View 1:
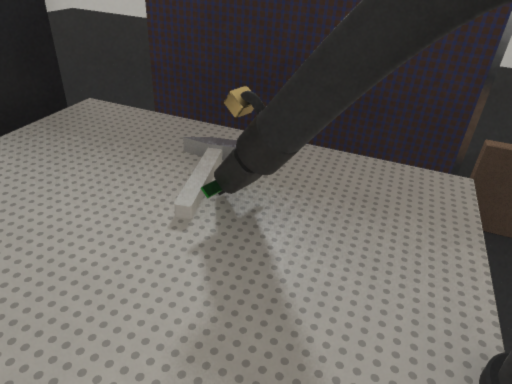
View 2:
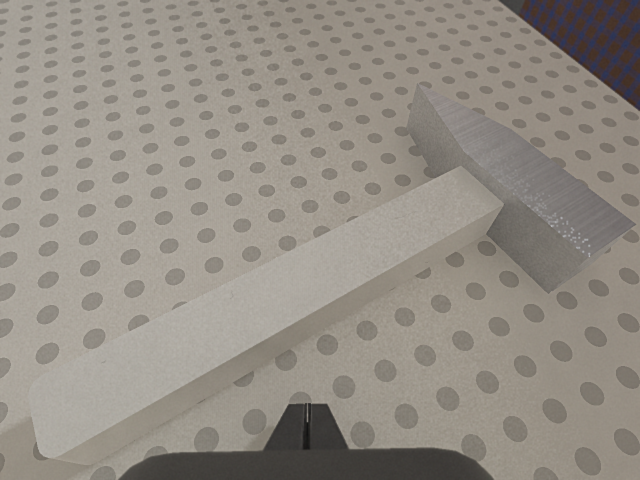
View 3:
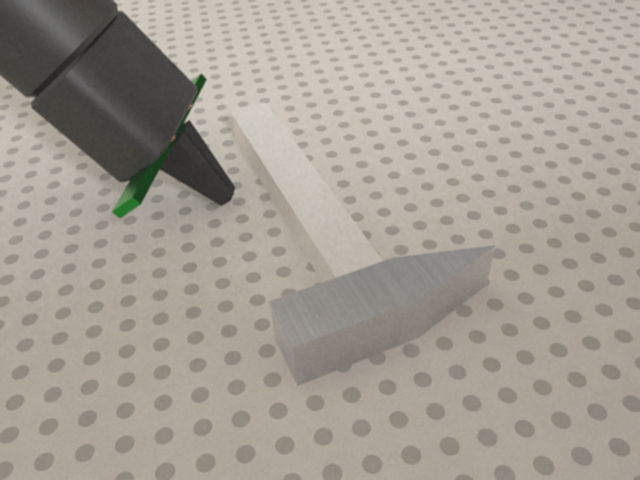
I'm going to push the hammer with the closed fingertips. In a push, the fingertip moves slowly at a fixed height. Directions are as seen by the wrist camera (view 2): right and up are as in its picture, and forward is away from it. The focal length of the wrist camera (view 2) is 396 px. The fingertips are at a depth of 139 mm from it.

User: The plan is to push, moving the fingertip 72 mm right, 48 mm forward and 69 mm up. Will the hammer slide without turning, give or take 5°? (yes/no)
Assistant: no

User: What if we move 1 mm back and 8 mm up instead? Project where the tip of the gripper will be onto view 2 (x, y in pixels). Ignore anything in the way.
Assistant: (307, 394)

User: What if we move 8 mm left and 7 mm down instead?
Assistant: (285, 434)

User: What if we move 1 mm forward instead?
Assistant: (308, 413)
